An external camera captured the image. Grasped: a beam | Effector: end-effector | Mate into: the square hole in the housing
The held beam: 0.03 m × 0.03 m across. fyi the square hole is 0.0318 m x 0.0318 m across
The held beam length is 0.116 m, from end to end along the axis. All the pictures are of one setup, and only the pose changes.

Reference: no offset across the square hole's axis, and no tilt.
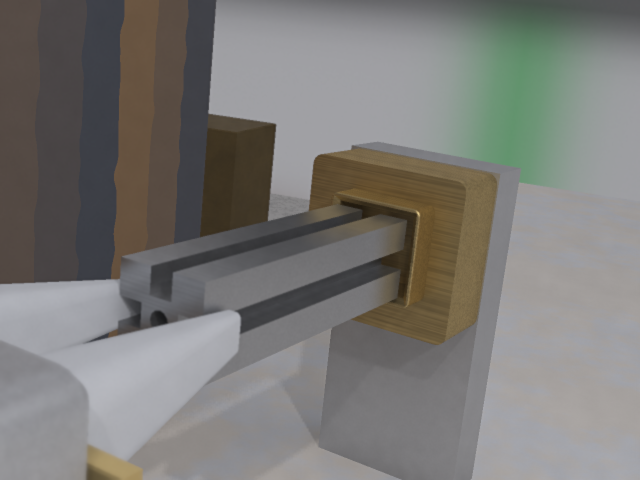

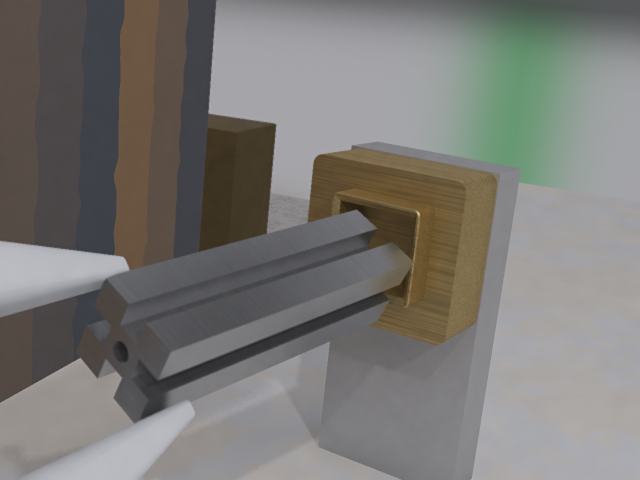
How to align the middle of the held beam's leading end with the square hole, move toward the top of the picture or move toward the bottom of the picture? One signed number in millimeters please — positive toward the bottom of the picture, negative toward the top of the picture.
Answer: -5
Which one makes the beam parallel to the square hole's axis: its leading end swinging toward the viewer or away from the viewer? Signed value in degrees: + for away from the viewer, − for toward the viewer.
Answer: 7
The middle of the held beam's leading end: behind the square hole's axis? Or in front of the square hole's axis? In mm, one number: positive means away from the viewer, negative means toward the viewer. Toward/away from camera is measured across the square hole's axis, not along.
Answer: -1

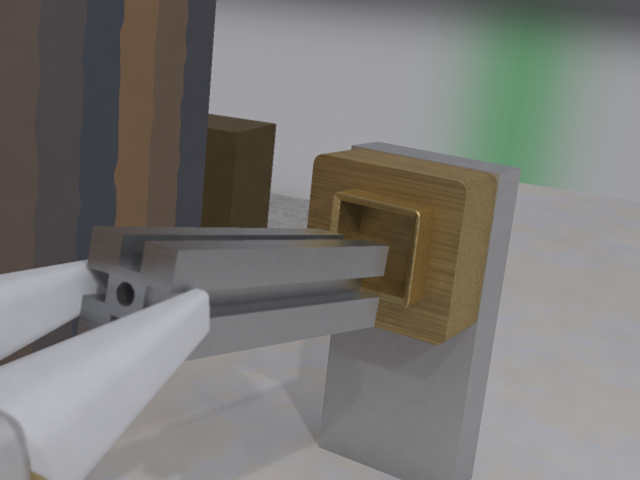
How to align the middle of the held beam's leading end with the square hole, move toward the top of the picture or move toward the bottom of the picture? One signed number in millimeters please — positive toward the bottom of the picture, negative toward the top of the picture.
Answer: -7
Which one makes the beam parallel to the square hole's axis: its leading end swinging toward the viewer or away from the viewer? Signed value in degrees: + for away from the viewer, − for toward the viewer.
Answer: -4
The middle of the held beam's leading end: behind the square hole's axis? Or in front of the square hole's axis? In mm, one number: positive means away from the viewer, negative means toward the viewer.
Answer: 4

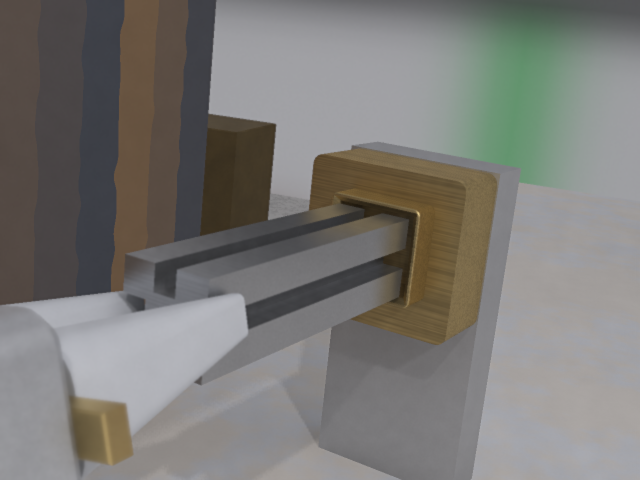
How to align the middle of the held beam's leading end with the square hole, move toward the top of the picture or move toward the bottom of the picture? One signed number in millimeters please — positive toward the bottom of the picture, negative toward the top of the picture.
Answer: 0
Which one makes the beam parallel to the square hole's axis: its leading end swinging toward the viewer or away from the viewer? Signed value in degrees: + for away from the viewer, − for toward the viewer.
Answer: 0
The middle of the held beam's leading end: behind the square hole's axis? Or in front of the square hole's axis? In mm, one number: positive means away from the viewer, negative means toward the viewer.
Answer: 0

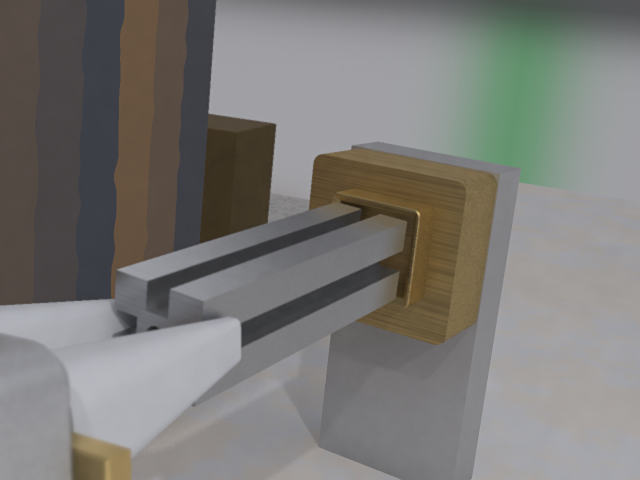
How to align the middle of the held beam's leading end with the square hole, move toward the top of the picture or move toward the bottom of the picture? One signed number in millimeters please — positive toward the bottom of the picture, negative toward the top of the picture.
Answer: 0
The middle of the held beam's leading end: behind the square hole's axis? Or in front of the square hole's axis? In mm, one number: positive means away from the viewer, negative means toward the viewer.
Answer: -3

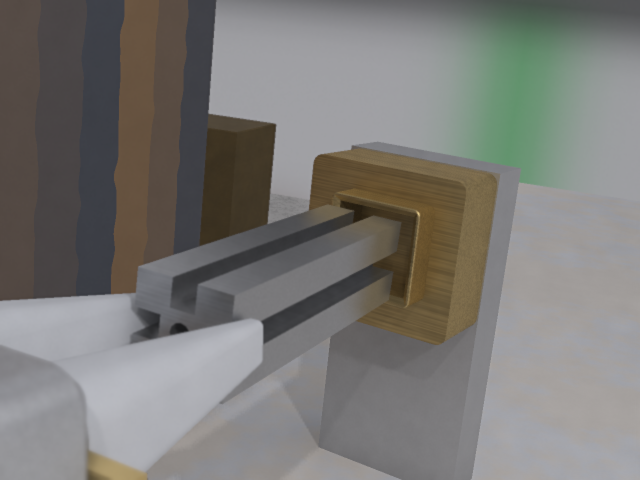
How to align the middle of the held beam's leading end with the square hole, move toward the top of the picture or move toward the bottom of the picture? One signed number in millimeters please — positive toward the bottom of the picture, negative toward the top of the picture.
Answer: 1
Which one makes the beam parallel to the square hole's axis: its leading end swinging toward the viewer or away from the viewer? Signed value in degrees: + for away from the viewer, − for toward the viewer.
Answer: -5
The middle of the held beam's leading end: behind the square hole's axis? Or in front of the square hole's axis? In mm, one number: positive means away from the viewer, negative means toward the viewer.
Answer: 1
